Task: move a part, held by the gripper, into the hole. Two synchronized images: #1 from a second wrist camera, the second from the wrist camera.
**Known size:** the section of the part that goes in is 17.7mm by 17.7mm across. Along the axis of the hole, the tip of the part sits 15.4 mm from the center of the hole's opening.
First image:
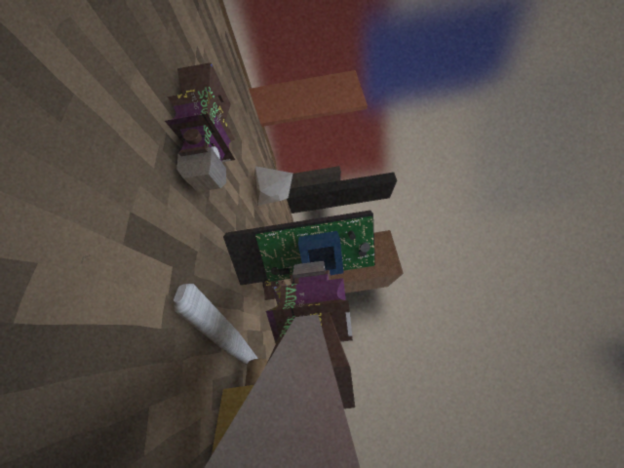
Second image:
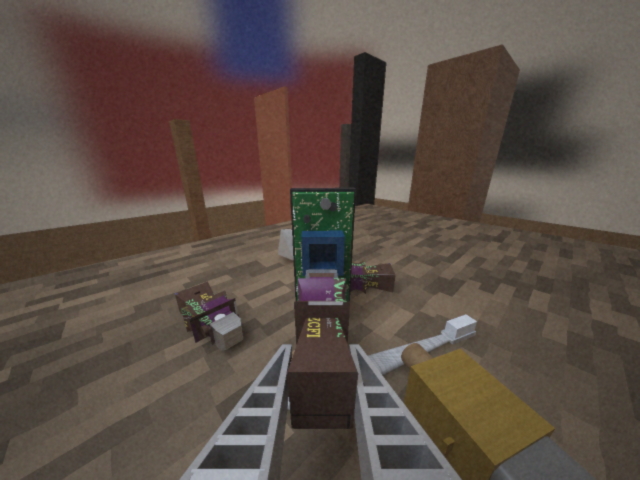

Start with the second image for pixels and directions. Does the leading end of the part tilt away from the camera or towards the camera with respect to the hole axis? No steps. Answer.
Towards
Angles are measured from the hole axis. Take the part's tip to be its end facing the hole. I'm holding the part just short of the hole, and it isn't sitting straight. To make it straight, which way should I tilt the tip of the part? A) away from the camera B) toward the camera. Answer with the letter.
A
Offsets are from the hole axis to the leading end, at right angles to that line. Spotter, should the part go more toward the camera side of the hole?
Yes
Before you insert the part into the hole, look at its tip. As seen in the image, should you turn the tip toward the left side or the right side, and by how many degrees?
The left side, 2.1 degrees
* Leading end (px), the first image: (311, 271)
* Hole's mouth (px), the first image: (321, 259)
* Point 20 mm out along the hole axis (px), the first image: (324, 276)
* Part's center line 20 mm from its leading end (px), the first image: (311, 291)
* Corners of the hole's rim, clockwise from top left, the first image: (306, 250), (333, 246), (336, 268), (310, 272)
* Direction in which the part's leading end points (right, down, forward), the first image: [0.00, -0.40, 0.92]
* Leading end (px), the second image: (321, 278)
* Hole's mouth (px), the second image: (323, 256)
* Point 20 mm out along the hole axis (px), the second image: (324, 271)
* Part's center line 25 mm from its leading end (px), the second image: (321, 305)
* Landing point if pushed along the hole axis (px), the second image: (320, 267)
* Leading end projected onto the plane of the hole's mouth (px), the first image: (310, 259)
